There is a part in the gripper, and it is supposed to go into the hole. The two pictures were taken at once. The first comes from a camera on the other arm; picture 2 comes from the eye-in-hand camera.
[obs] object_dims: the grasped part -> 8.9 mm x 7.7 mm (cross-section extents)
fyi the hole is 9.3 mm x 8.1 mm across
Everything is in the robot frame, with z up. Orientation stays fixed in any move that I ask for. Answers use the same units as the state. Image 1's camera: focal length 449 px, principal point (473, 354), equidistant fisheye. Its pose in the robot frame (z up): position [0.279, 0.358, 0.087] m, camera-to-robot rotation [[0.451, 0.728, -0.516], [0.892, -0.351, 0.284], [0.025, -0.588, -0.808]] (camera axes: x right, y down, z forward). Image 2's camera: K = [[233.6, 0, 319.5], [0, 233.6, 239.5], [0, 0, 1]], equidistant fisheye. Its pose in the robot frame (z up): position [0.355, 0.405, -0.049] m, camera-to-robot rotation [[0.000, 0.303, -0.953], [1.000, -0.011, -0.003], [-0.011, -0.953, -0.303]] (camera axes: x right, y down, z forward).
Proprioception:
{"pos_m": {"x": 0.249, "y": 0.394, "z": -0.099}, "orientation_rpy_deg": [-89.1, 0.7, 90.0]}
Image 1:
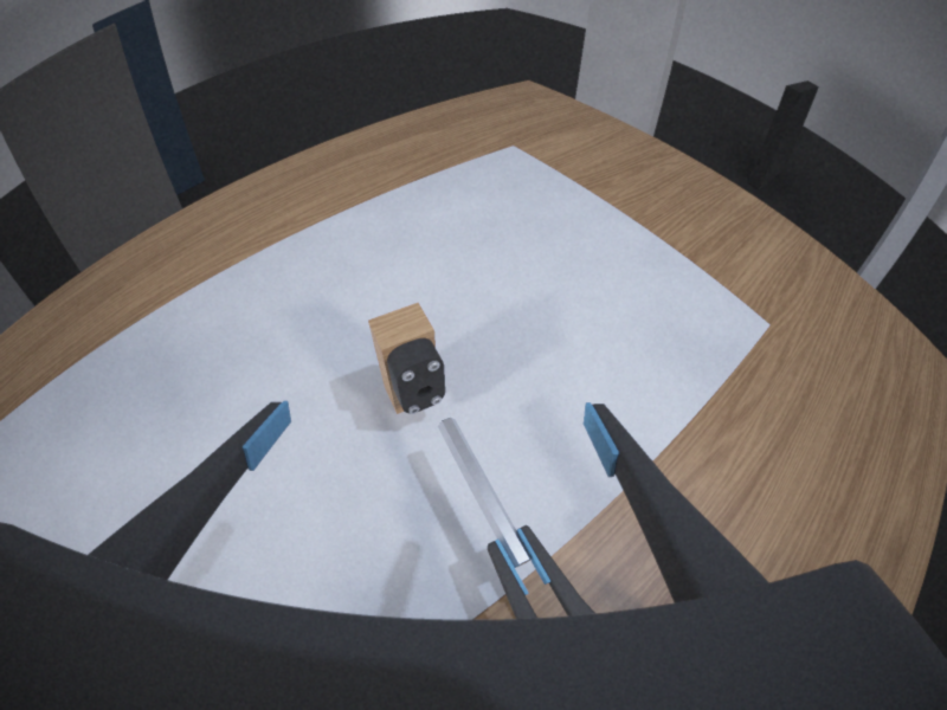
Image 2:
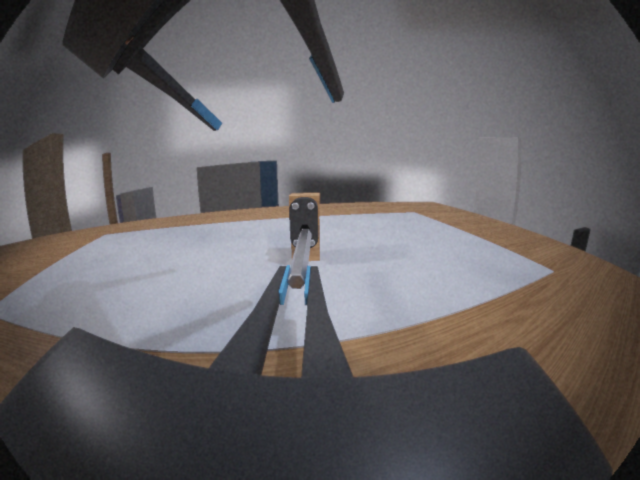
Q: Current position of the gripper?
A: {"x": 0.249, "y": 0.394, "z": -0.099}
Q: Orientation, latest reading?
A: [-89.1, 0.7, 90.0]
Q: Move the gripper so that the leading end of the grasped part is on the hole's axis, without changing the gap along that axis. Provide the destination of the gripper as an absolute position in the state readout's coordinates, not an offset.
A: {"x": 0.249, "y": 0.392, "z": -0.101}
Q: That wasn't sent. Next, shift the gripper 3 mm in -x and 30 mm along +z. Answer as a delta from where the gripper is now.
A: {"x": -0.003, "y": 0.000, "z": 0.030}
